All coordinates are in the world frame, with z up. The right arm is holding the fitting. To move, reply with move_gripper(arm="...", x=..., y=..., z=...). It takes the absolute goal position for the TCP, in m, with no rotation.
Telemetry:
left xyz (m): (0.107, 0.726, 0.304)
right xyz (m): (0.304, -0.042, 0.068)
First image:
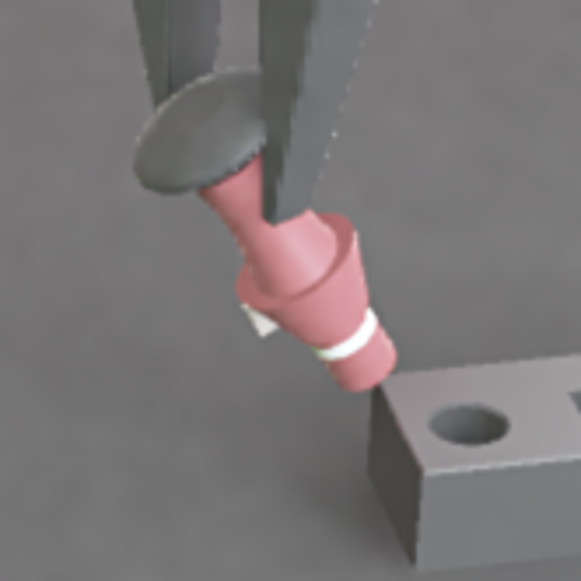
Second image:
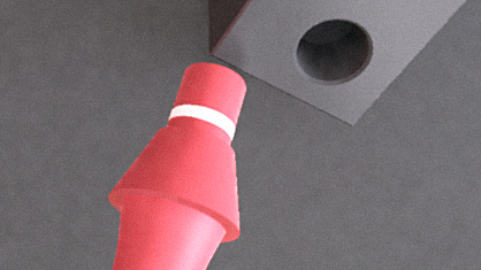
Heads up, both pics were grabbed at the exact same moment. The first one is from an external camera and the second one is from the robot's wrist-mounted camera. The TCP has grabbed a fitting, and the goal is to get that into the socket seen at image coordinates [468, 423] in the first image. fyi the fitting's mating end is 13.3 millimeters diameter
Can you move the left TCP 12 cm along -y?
move_gripper(arm="left", x=0.107, y=0.606, z=0.304)
